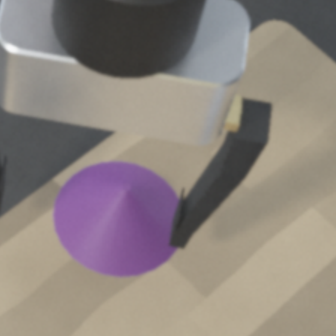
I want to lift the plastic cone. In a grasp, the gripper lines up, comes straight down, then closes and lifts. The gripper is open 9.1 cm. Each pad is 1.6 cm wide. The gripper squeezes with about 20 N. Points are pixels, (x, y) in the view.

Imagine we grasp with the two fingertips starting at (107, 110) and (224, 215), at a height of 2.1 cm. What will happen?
The fingers miss it, and close on air.
